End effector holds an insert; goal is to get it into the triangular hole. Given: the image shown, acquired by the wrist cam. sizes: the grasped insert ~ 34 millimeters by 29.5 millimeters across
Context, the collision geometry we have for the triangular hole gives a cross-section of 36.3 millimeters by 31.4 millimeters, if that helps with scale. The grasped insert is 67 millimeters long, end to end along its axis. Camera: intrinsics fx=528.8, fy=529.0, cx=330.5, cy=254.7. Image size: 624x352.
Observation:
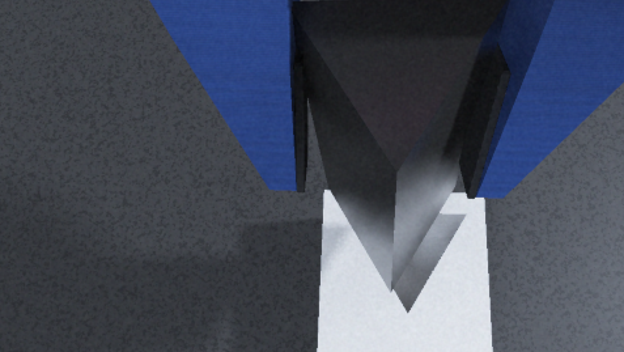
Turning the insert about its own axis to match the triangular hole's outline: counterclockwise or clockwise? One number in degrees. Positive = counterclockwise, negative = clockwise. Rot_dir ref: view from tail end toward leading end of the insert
0
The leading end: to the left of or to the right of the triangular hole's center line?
Left
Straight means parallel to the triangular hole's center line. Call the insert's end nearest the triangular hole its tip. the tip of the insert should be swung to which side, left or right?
left
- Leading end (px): (390, 221)
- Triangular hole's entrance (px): (407, 245)
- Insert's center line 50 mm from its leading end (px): (394, 115)
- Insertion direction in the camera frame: [0.02, 0.29, 0.96]
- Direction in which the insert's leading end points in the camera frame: [0.09, 0.31, 0.95]
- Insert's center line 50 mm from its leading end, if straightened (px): (414, 119)
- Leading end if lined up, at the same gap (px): (416, 221)
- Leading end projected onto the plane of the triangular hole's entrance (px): (385, 244)
